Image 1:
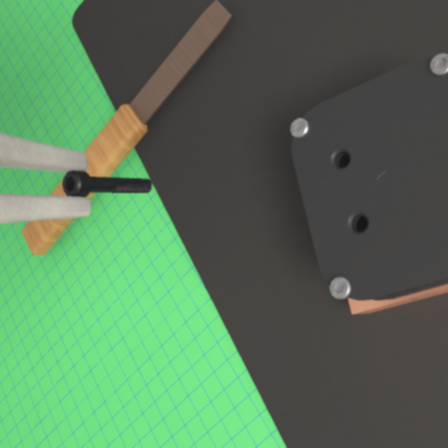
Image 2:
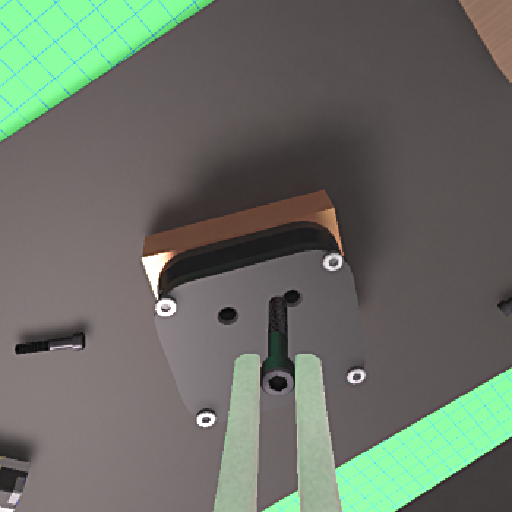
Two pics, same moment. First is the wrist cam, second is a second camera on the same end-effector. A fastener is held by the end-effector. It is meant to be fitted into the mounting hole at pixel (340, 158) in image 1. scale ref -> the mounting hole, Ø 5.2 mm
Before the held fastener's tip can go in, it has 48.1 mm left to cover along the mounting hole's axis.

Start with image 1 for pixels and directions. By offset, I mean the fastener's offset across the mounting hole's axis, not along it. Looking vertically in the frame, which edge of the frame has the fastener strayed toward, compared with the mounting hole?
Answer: The bottom edge
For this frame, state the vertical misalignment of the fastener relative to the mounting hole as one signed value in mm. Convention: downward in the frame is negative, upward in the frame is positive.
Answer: -25.9 mm
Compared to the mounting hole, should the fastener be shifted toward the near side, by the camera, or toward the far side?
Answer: Toward the near side, 25.9 mm.
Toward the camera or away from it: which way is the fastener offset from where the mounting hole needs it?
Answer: Away
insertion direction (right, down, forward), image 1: [0.49, 0.16, 0.85]
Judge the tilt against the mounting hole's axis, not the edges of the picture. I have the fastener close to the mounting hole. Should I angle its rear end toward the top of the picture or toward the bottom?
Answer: Top
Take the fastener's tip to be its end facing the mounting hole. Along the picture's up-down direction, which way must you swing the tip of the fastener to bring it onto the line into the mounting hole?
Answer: Downward
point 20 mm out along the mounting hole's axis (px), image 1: (311, 143)
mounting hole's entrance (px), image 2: (292, 298)
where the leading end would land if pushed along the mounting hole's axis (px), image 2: (252, 202)
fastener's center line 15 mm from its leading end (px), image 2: (277, 349)
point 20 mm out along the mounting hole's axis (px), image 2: (305, 340)
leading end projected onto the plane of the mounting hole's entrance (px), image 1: (247, 210)
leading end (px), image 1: (147, 185)
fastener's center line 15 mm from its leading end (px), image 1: (101, 184)
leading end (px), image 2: (277, 303)
